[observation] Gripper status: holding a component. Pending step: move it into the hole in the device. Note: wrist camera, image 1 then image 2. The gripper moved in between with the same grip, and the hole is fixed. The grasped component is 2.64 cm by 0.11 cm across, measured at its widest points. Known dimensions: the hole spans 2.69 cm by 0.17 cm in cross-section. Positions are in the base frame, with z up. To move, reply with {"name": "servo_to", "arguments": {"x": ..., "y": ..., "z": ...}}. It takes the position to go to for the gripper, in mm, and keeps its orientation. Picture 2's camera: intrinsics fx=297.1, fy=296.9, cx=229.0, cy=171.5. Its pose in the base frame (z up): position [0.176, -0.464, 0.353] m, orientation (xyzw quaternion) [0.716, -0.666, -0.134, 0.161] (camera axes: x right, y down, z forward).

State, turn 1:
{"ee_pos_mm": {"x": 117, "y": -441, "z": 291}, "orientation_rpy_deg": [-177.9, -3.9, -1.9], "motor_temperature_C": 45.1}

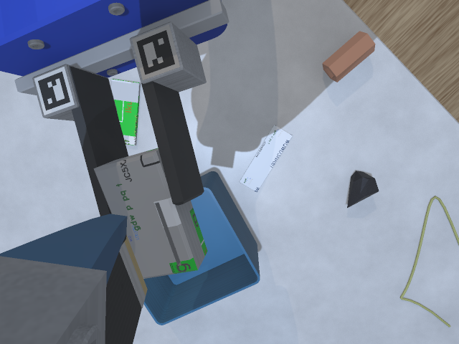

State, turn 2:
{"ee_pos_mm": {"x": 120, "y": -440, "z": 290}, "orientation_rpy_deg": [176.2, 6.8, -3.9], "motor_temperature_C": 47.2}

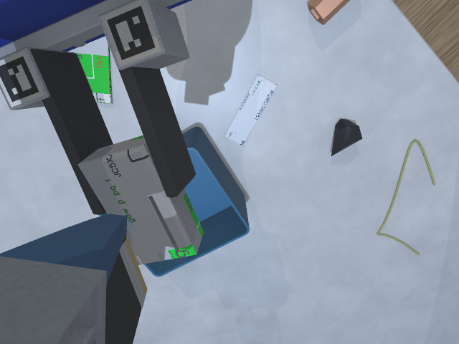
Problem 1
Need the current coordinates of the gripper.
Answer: {"x": 120, "y": -440, "z": 290}
